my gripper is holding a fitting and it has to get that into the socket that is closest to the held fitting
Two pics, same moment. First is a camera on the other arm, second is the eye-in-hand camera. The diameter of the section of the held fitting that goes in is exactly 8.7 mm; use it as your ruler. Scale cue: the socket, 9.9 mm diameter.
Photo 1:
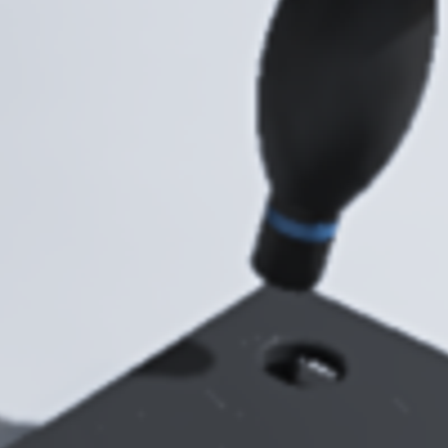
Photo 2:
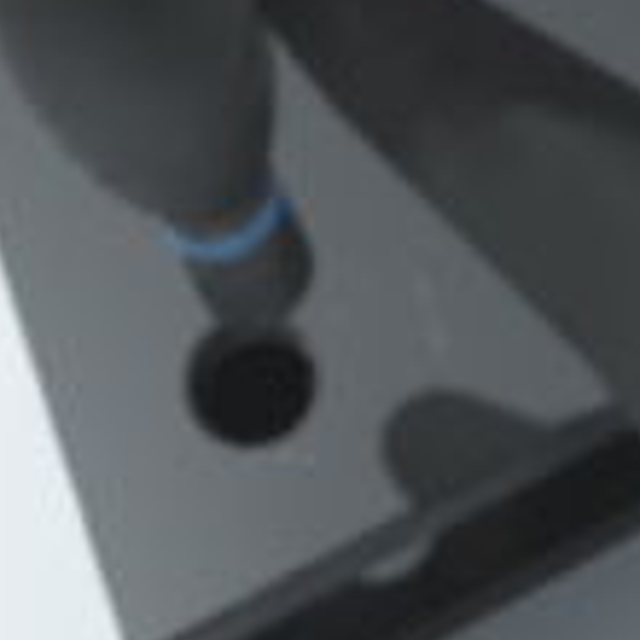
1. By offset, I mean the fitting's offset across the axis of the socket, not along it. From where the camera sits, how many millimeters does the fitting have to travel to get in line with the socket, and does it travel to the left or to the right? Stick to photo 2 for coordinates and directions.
3.3 mm, to the left
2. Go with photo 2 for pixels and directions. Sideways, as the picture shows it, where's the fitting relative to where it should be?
Too far right
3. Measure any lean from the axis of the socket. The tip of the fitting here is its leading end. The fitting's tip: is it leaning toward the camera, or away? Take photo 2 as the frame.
toward
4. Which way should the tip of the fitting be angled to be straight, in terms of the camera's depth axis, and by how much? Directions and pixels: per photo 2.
Away from the camera, 5°
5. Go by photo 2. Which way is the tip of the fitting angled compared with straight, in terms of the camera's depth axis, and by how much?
Toward the camera, 5°
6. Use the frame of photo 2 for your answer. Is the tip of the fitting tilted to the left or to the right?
The tip is tilted to the right.
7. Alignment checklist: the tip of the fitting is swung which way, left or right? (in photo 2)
right
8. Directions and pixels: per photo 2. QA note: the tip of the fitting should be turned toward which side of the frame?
Left
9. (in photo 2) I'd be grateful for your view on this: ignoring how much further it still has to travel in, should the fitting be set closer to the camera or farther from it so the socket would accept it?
farther
